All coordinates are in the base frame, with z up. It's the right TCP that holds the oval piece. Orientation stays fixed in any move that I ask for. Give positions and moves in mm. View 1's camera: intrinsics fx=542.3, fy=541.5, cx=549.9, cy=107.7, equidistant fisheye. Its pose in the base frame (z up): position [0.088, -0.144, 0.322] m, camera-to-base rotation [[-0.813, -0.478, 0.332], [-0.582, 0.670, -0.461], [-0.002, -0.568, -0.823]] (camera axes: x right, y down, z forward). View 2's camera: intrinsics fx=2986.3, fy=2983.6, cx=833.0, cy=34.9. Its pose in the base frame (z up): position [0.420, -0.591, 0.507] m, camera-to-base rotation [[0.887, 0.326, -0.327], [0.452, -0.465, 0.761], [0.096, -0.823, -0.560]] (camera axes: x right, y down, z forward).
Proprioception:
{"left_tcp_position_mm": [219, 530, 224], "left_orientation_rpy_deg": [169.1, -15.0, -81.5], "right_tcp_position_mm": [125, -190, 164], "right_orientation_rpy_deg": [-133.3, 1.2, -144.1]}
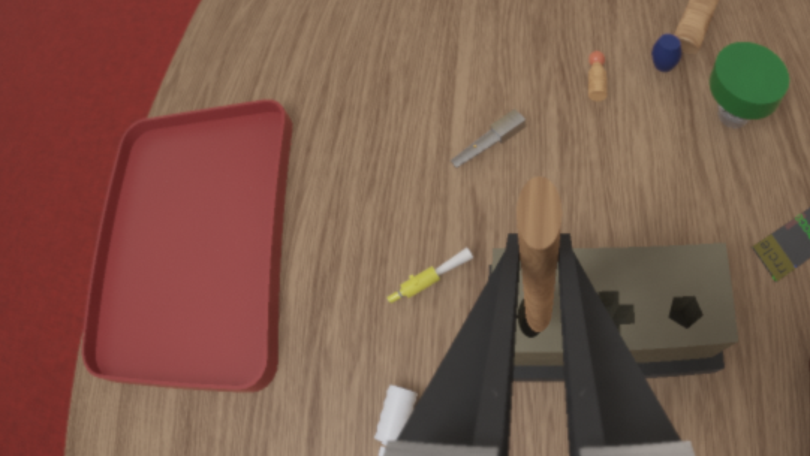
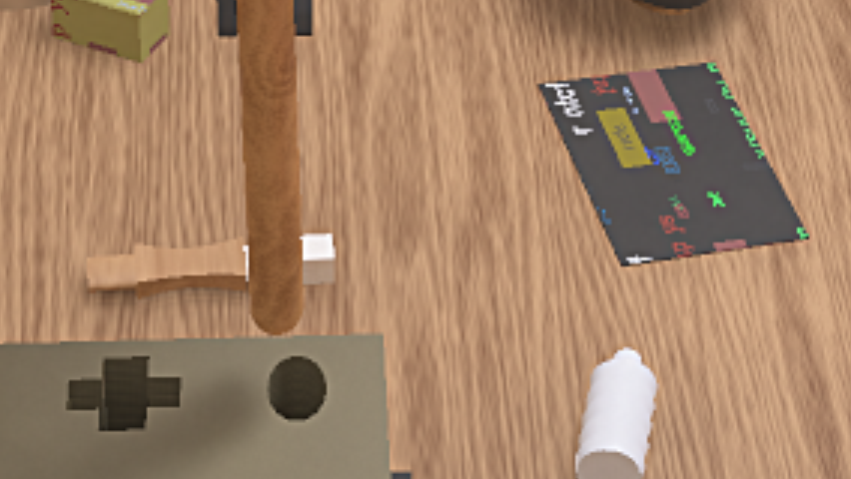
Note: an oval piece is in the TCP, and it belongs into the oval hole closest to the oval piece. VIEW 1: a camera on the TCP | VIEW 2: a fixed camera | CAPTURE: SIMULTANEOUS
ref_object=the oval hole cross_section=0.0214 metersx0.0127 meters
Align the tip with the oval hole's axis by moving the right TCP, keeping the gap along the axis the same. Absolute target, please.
[130, -189, 164]
